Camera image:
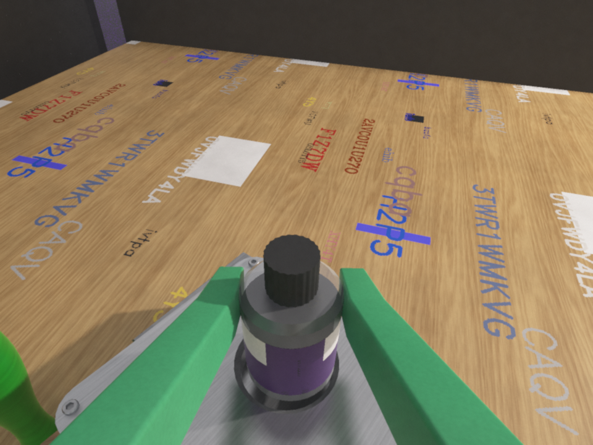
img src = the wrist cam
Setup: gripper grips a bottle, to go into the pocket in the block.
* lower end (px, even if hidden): (290, 361)
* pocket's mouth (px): (286, 360)
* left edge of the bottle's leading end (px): (253, 361)
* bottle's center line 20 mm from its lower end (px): (291, 323)
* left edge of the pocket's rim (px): (239, 360)
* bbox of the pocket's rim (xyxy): [239, 321, 333, 407]
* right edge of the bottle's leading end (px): (327, 361)
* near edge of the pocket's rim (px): (286, 407)
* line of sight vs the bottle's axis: 30.7°
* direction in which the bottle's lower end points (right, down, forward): [-0.02, 0.77, 0.64]

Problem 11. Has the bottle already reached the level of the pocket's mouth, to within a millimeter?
yes
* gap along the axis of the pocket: 0.1 mm
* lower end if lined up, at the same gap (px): (286, 360)
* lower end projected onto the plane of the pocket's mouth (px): (290, 361)
